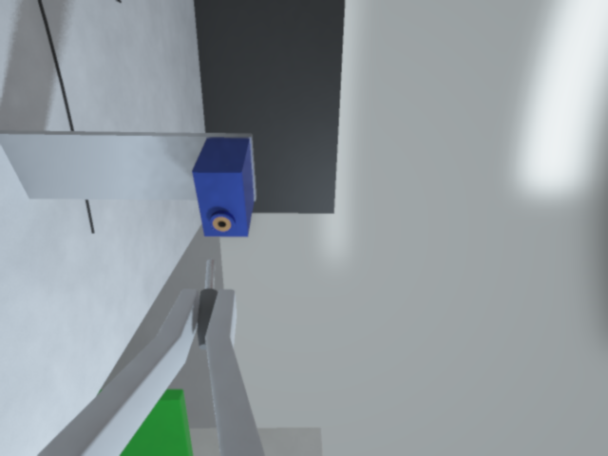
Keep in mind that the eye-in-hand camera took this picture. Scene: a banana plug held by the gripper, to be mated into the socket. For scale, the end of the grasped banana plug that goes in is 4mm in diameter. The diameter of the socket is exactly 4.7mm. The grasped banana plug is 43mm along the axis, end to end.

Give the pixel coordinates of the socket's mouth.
(222, 224)
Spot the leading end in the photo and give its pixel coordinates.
(211, 260)
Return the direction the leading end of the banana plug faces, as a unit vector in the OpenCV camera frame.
[-0.12, -0.74, 0.66]
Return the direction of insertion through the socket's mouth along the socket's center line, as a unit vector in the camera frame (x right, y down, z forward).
[-0.02, -0.62, 0.79]
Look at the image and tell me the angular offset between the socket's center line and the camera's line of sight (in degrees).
39°
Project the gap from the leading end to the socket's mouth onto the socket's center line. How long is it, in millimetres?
28.1 mm
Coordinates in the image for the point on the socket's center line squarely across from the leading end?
(212, 260)
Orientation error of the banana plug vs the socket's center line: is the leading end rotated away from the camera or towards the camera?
towards
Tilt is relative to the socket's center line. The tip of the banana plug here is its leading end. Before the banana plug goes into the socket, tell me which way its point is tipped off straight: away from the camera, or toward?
Toward
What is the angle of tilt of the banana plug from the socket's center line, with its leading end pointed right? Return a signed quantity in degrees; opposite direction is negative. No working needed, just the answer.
-9
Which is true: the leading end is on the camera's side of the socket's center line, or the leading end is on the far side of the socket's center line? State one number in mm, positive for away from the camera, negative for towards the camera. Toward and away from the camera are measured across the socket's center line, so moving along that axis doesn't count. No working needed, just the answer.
0.6
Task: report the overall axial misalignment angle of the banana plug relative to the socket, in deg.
12°
